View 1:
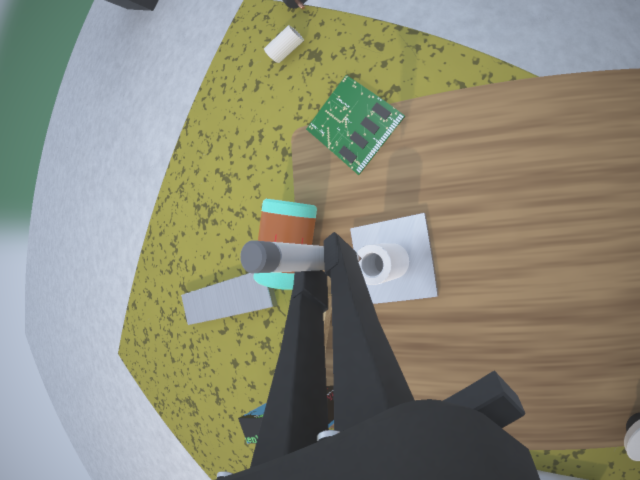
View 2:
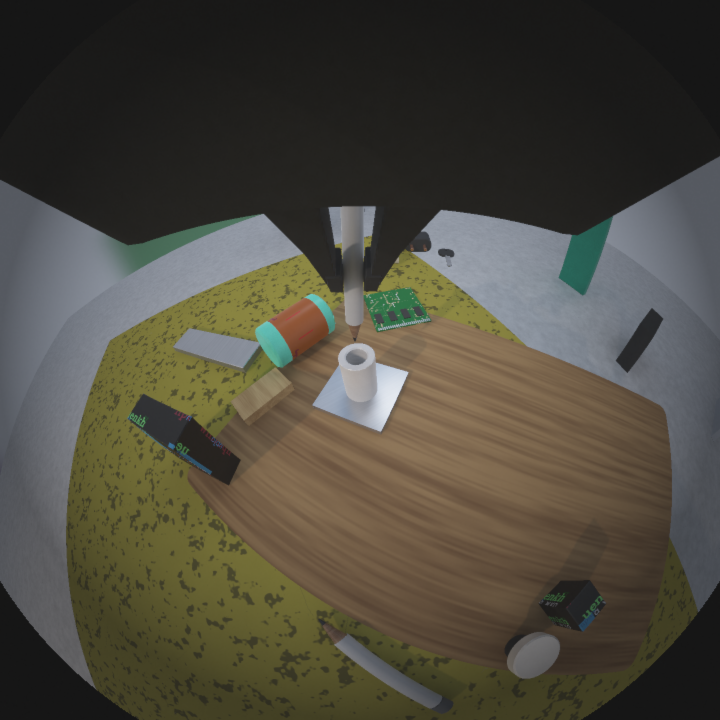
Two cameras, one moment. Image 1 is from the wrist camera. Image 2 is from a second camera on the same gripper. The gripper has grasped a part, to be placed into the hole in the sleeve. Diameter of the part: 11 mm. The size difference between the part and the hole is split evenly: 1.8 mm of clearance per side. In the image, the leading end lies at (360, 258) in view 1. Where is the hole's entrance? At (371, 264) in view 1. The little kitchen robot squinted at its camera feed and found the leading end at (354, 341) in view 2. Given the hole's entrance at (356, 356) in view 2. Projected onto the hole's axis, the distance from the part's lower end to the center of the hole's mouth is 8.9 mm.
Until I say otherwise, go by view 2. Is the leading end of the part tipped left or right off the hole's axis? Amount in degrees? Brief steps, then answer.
Leading end at (354, 341)
50 mm back along its center line: (353, 274)
If it were straight, that would be at (344, 274)
The difference has a component of 8.7 px right
At about 1.87 px/mm, that's 8.7 / 1.87 = 4.7 mm
Its rear end leans asin(4.7 / 50) = 5° that way, so its leading end points left
=> 5 degrees left
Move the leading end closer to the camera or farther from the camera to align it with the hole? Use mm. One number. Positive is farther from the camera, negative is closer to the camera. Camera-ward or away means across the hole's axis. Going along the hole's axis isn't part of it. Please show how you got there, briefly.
View 2: leading end at (354, 341), hole at (356, 356)
View 1: leading end at (360, 258), hole at (371, 264)
Let g be the gap along the axis, d the offset away from view 2's camera, and s the offset to the right in view 2
s ≈ 0.5 mm
In view 2 it looks 9.8 mm out along the axis: 0.68 g + 0.73 d = 9.8
In view 1 it looks -4.7 mm across the axis (down is positive): -0.85 d - 0.52 s = -4.7
Solving: g = 8.8 mm, d = 5.2 mm
=> -5.2
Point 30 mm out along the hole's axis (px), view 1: (349, 268)
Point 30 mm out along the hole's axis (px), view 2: (351, 321)
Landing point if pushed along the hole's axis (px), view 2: (356, 350)
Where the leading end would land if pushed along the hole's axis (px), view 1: (367, 257)
